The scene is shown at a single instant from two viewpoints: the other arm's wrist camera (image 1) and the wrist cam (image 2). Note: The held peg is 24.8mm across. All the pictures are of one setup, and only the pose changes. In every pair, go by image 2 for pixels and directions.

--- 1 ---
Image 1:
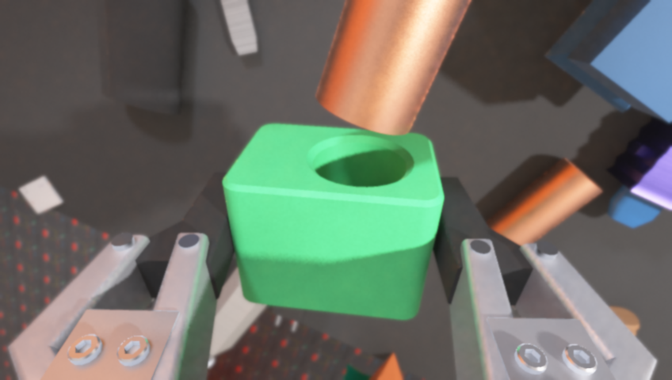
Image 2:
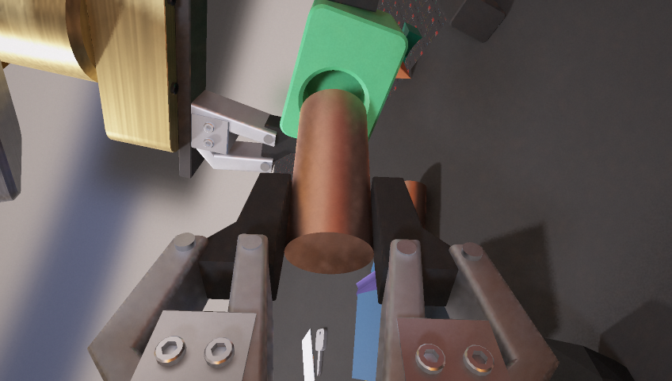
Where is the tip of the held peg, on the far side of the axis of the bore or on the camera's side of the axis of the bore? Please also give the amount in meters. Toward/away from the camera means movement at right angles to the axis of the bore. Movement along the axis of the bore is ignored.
0.0000 m

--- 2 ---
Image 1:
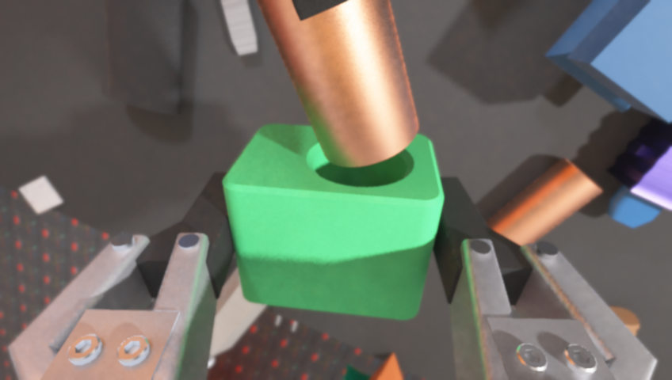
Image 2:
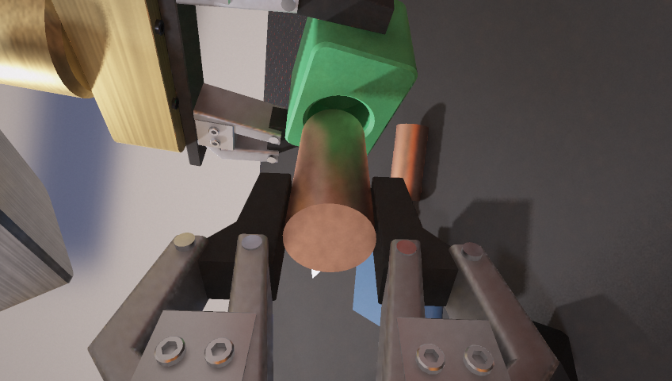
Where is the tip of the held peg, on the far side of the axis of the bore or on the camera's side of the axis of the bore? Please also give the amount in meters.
Far side, 0.0014 m

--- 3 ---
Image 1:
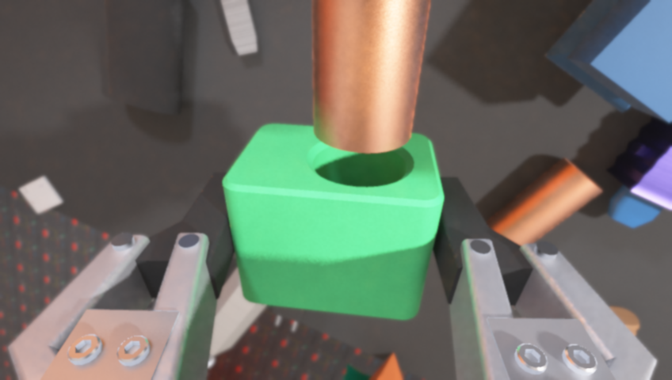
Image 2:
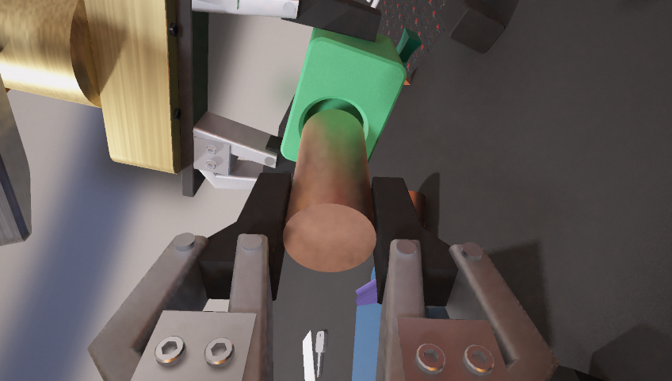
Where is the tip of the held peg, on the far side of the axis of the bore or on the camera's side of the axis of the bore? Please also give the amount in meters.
0.0000 m

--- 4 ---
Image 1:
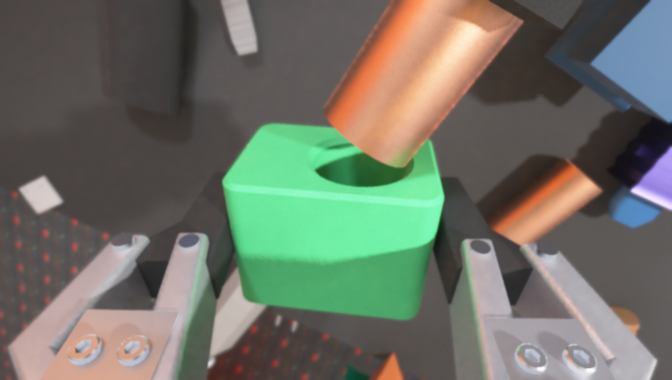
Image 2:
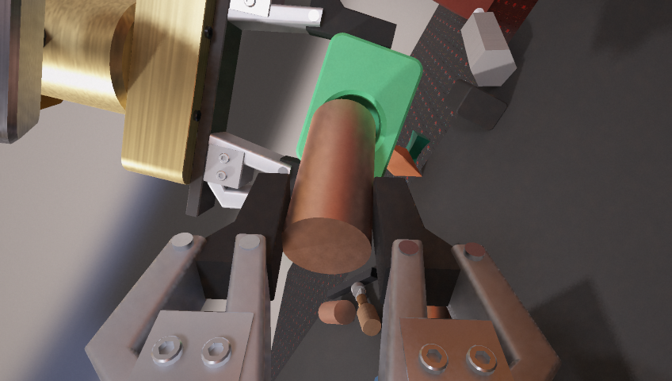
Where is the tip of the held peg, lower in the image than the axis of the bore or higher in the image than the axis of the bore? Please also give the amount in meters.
Lower, 0.0002 m

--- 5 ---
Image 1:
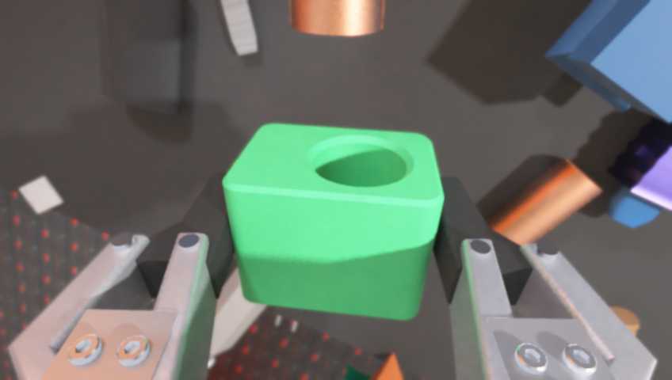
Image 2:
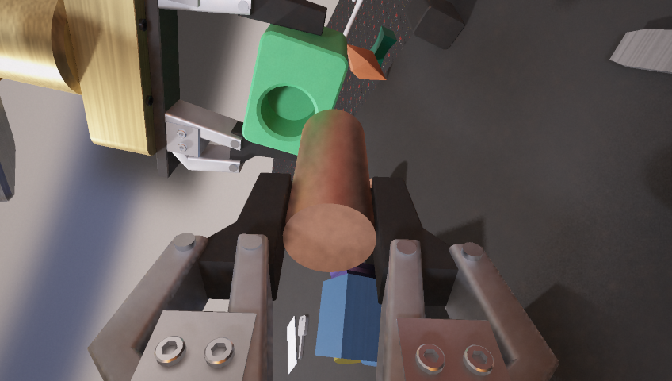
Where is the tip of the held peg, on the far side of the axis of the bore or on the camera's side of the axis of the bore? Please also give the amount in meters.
Camera's side, 0.0067 m

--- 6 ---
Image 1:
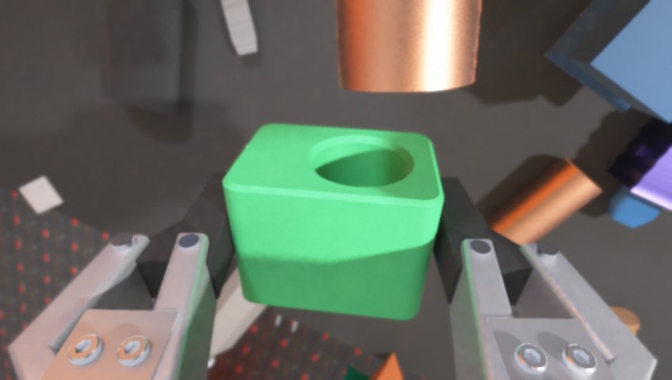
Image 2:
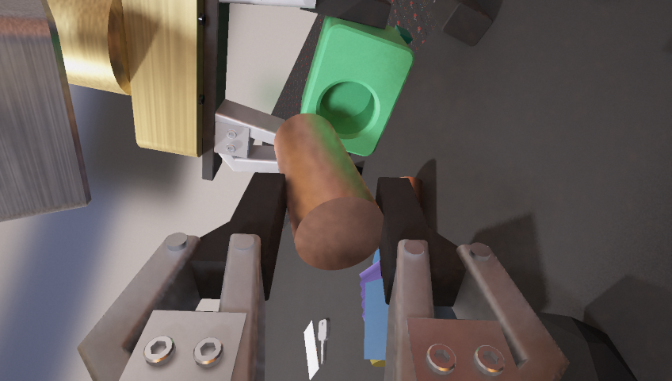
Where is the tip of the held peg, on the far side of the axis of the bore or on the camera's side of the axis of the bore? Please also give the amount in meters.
Far side, 0.0018 m
